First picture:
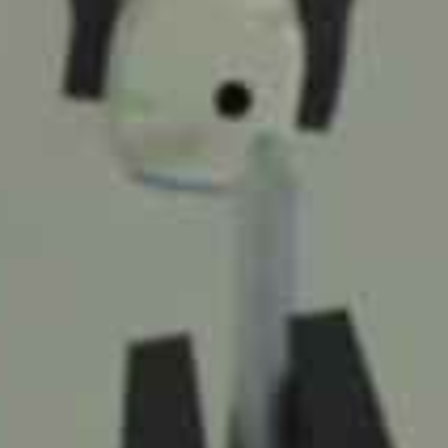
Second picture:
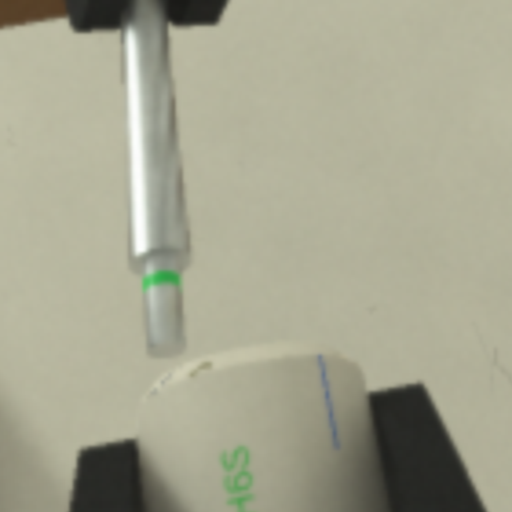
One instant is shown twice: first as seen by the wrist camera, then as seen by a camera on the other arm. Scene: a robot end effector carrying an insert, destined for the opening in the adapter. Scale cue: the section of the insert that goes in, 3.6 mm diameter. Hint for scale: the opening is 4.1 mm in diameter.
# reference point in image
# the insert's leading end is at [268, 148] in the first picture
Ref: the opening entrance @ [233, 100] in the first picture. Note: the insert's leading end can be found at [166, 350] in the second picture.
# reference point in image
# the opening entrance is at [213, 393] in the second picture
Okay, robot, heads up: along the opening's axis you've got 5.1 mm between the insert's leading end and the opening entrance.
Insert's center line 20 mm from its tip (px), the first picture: [266, 263]
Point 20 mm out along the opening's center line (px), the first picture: [238, 186]
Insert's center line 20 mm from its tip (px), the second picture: [153, 153]
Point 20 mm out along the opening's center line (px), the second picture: [184, 177]
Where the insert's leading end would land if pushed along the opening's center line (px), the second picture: [173, 409]
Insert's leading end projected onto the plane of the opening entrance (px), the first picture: [266, 127]

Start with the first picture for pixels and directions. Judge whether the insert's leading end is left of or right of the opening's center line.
Right

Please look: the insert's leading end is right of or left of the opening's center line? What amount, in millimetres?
3.1 mm right

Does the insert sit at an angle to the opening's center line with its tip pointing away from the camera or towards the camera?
Towards

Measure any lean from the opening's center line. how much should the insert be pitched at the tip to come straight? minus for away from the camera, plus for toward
-4°

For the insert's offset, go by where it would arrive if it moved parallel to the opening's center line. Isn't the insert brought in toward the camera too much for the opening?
No

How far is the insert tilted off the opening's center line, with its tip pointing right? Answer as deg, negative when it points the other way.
4

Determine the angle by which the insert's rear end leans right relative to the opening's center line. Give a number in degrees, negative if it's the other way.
-4

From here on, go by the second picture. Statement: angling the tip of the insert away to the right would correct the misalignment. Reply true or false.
true
